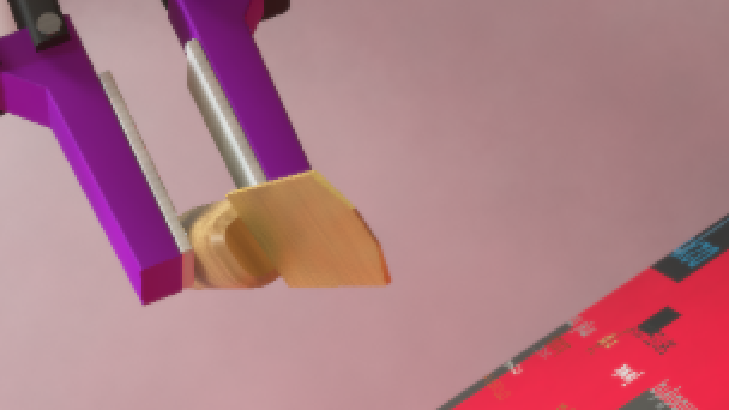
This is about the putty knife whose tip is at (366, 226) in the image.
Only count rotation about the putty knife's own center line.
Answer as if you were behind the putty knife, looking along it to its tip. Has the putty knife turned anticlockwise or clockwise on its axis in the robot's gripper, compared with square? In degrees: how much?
Clockwise, 15°
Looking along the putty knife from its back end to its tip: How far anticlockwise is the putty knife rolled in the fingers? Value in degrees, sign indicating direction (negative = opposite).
-15
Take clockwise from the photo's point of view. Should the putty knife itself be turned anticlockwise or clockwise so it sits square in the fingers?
Clockwise
